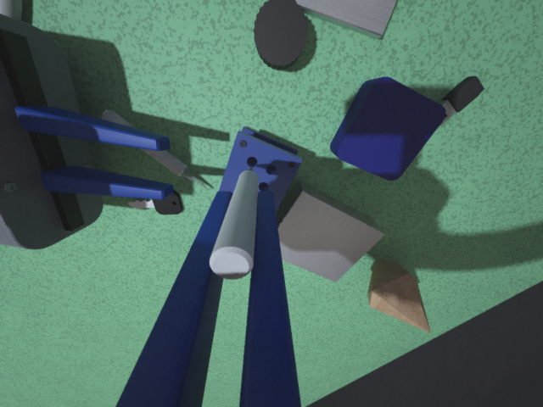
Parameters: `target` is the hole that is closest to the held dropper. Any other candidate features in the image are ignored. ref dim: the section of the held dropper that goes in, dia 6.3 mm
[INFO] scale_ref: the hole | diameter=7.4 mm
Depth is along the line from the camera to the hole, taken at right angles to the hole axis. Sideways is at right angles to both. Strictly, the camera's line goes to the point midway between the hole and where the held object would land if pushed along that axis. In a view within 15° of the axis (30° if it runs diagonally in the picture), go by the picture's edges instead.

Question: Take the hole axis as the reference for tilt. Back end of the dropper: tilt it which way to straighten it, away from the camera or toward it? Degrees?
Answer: Away from the camera, 2°
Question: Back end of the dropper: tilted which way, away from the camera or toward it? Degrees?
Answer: Toward the camera, 2°
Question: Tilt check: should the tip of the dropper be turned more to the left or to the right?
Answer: right
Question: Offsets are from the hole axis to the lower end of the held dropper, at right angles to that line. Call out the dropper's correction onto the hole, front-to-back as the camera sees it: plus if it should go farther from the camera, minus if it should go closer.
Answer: -2 mm
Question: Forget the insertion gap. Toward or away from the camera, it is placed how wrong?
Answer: Too far away from the camera
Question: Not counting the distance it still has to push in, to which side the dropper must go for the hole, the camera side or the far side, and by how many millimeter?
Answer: To the camera side, 2 mm.
